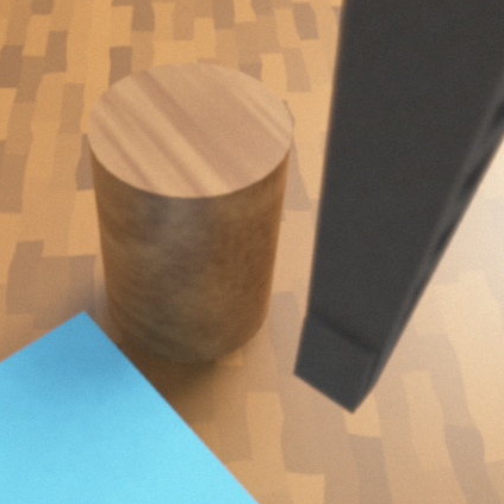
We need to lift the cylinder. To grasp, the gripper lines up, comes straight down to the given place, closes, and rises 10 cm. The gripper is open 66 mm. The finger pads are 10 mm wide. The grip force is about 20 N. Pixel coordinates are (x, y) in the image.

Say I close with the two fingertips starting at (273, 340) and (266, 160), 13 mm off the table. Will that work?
No
